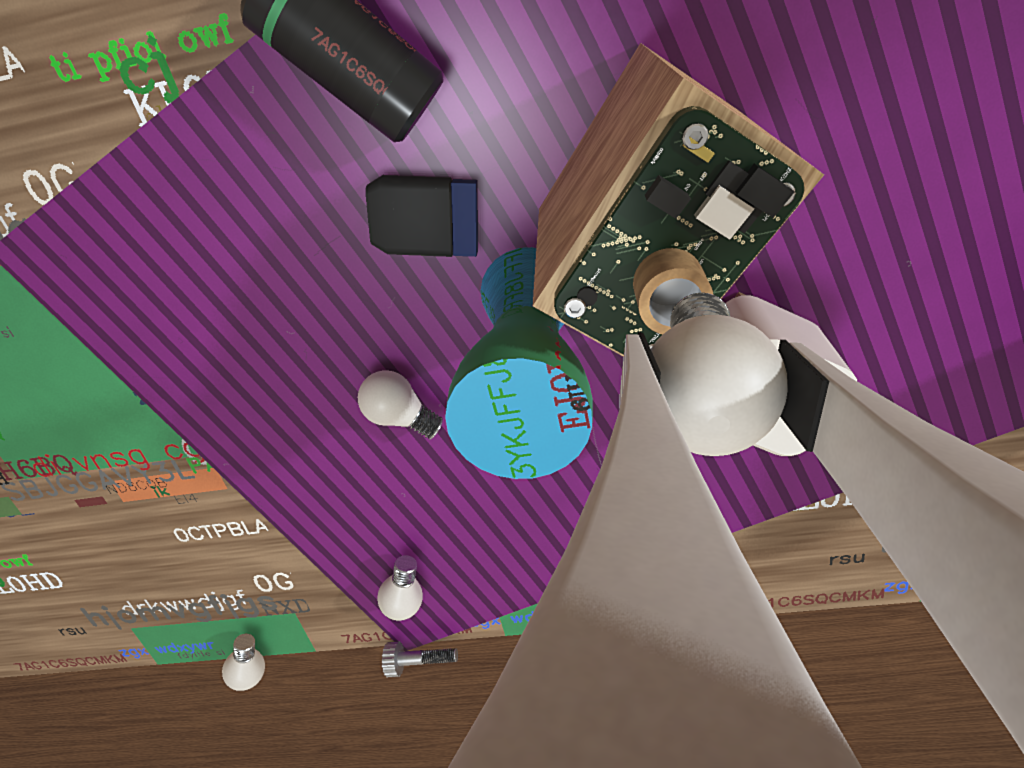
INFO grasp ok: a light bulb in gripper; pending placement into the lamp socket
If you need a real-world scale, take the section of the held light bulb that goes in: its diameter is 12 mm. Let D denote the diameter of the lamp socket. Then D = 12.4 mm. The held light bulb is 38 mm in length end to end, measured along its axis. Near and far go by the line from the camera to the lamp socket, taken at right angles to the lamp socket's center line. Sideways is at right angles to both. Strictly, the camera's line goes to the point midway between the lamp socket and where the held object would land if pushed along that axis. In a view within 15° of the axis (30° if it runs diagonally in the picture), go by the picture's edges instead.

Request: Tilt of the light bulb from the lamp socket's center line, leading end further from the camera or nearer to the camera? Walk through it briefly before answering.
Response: If it were straight, the light bulb would be seen about 29° from end-on
It's seen about 26° from end-on
Its rear end leans 29 - 26 = 3° nearer to the camera, so its leading end points further from the camera
Answer: further
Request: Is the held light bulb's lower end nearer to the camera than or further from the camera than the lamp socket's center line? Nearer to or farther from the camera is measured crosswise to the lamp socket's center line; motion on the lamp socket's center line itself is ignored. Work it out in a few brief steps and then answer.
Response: Leading end at (699, 318), lamp socket at (675, 303)
Gap along the axis ≈ 20.2 mm
Pushed straight in, it lands at (683, 279)
Its miss has a component of 19.4 px nearer to the camera
Scale that way ≈ 3.87 px/mm
Offset = 19.4 / 3.87 = 5.0 mm
Answer: nearer
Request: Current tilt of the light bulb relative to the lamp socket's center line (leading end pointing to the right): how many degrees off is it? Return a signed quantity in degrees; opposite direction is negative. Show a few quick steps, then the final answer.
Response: Leading end at (699, 318)
30 mm back along its center line: (713, 396)
If it were straight, that would be at (733, 398)
The difference has a component of 17.5 px to the left
At about 6.29 px/mm, that's 17.5 / 6.29 = 2.8 mm
Its rear end leans asin(2.8 / 30) = 5° that way, so its leading end points to the right
Answer: +5
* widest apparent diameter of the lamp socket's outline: 55 px
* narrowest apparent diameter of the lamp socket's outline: 47 px
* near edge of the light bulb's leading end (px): (690, 293)
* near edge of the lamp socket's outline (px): (667, 280)
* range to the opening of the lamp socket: 16.1 cm
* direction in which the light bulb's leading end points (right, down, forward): [0.16, -0.52, 0.84]
